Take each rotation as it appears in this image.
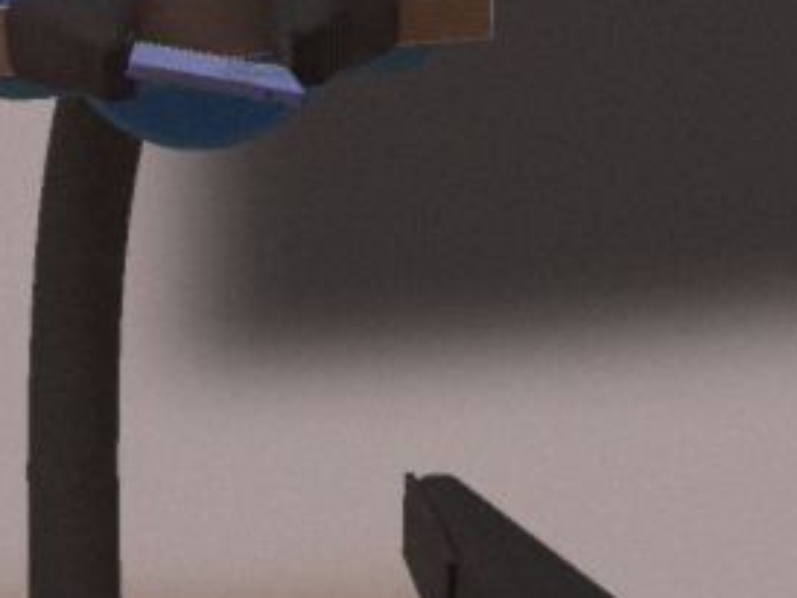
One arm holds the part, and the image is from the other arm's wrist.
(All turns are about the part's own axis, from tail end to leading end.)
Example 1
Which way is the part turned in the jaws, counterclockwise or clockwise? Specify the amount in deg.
Clockwise, 14°
